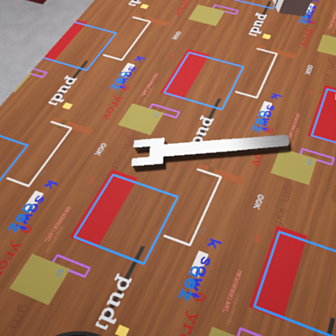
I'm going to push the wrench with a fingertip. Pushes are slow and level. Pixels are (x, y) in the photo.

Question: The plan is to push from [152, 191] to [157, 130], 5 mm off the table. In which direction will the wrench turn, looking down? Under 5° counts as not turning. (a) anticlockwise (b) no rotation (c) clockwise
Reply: c
